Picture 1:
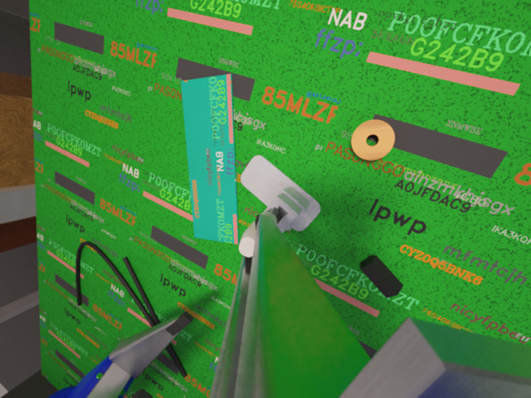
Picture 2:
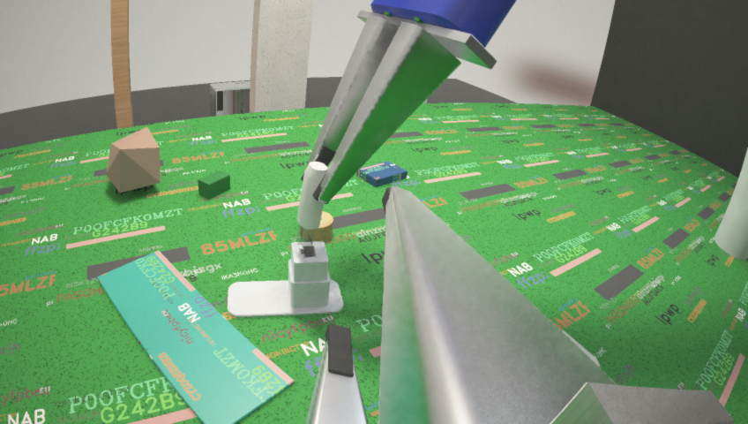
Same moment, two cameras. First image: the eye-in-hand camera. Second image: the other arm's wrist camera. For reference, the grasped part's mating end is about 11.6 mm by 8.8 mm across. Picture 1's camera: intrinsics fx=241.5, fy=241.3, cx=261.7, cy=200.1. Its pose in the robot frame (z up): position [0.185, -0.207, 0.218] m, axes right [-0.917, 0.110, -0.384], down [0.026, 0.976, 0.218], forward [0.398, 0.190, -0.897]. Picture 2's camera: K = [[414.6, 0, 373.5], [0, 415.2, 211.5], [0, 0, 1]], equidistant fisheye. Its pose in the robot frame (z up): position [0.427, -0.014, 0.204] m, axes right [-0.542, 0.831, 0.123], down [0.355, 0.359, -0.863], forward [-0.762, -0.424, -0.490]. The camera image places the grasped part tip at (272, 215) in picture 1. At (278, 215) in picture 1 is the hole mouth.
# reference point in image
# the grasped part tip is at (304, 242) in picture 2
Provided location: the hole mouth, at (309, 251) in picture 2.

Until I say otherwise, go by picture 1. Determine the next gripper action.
Swing the grasped part's back end 6 degrees left and 3 degrees up in the image, pivoting on its tip. Turn it 13 degrees clockwise, as seen from its back end. Shift the grasped part 2.8 mm right and 2.0 mm down in the image. Then push it straight in.
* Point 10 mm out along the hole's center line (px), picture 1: (274, 219)
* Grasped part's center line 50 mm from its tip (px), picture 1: (250, 243)
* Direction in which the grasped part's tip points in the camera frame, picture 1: [0.29, -0.28, 0.92]
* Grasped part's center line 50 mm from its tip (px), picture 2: (317, 173)
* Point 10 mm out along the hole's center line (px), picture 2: (310, 239)
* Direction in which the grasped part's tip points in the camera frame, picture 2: [-0.22, 0.87, 0.44]
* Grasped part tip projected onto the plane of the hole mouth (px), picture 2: (304, 251)
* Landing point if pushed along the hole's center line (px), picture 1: (275, 212)
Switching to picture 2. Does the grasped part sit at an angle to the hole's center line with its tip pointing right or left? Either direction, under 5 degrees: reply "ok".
Left
